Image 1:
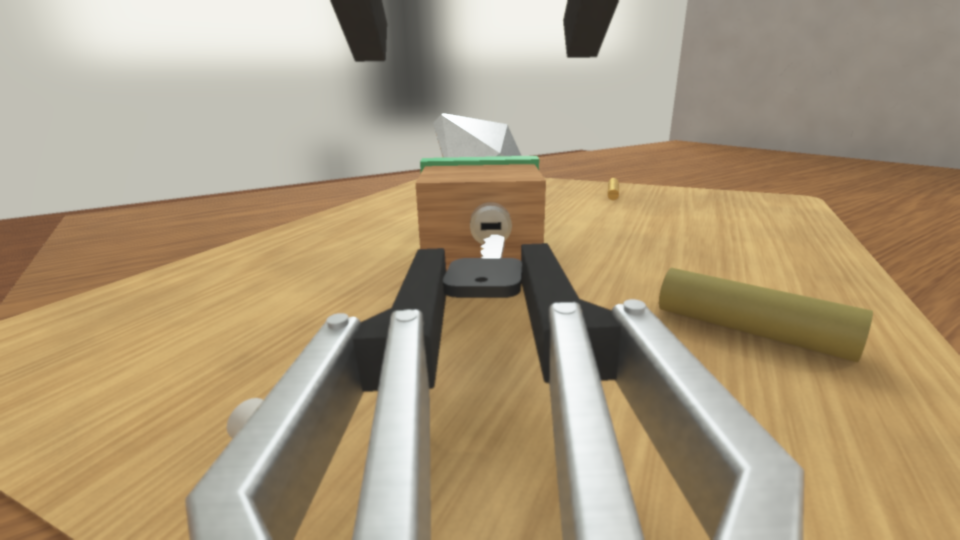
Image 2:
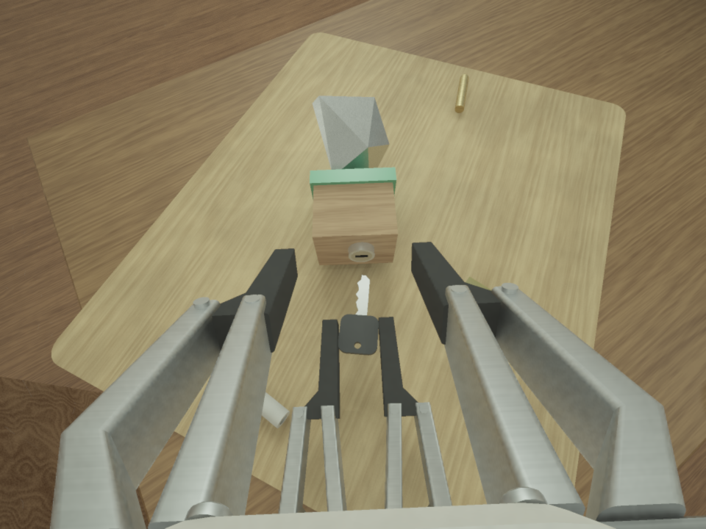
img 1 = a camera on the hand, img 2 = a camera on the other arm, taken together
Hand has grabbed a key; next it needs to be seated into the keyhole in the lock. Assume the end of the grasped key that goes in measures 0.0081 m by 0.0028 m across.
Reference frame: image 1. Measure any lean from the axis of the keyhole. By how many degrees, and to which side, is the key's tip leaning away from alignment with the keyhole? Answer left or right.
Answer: 7 degrees, right
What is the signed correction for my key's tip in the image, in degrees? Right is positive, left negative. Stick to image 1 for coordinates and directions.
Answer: -7°
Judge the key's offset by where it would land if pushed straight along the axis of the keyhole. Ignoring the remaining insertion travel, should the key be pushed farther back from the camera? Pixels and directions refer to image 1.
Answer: No.
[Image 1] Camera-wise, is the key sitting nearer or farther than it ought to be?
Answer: farther
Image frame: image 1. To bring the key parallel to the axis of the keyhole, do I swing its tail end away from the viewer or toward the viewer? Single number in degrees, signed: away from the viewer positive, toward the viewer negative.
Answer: +1
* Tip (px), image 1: [494, 238]
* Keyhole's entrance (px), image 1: [490, 226]
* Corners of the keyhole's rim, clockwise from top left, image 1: [480, 222], [501, 222], [501, 229], [480, 230]
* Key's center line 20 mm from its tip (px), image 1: [489, 256]
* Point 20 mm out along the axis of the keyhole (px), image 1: [492, 241]
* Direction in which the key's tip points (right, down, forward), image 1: [0.11, -0.37, 0.92]
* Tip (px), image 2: [363, 276]
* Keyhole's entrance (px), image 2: [361, 256]
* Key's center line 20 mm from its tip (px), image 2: [361, 305]
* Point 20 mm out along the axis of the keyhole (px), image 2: [362, 283]
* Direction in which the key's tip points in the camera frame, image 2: [0.09, -0.89, 0.45]
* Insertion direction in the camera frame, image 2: [-0.03, -0.89, 0.45]
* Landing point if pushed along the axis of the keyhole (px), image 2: [362, 256]
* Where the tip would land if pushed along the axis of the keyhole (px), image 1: [493, 227]
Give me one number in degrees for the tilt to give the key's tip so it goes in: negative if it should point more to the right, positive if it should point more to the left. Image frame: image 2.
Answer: +7°
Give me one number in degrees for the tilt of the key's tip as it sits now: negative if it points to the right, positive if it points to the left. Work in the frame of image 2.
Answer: -7°
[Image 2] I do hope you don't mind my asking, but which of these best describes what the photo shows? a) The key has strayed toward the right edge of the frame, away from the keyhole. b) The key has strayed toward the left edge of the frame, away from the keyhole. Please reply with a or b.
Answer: a
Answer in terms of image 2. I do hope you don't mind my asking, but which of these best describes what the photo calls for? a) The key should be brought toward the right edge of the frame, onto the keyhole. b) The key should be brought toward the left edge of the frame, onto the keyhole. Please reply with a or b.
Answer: b
